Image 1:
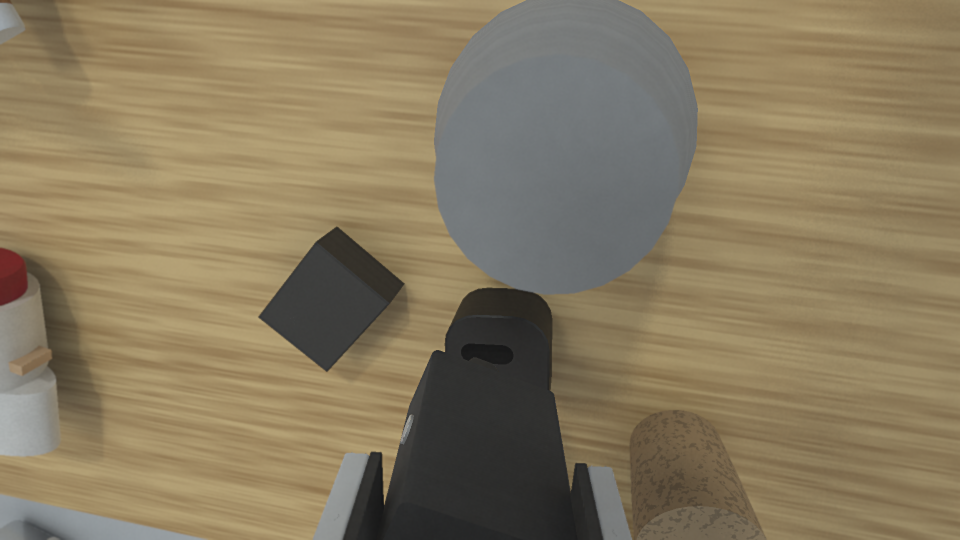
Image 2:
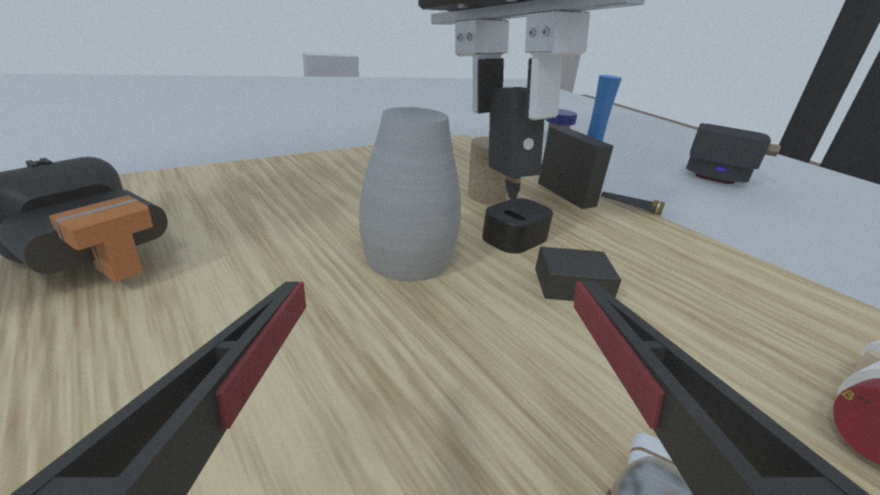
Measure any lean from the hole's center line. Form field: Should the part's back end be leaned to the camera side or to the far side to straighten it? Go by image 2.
The back end should be leaned 4° to the camera side.
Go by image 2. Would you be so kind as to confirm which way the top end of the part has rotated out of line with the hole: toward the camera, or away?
Away
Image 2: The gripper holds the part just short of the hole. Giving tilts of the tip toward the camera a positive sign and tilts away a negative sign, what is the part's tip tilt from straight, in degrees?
+4°
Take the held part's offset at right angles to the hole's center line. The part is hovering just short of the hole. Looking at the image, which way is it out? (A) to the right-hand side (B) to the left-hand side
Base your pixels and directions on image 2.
B
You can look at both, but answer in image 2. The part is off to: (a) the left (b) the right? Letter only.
a
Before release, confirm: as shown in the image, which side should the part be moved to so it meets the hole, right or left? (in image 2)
Right
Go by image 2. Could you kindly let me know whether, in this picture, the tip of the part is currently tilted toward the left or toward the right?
The tip is tilted toward the right.
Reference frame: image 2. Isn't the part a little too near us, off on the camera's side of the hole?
Yes
